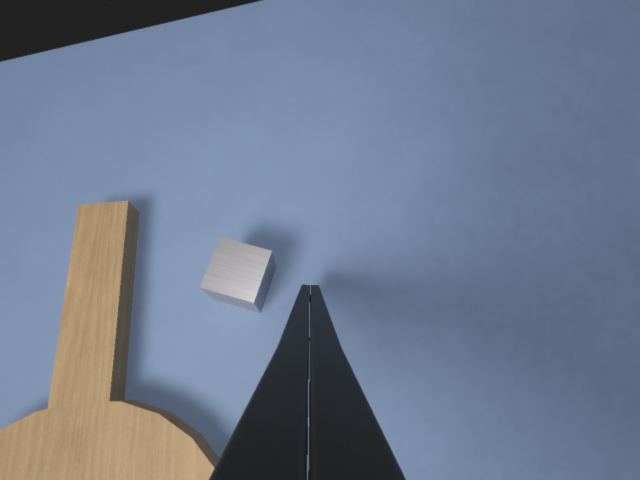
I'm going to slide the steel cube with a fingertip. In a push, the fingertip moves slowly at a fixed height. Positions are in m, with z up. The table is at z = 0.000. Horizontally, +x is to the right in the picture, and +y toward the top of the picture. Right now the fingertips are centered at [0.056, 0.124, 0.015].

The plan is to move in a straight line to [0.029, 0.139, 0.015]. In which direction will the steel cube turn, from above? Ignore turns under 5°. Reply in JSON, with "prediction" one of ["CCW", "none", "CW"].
{"prediction": "CCW"}

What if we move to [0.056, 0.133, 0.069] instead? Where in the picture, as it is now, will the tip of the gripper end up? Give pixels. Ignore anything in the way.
[310, 236]

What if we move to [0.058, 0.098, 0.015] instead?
[311, 350]

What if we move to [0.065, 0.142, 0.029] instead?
[328, 251]

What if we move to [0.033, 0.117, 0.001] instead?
[264, 314]
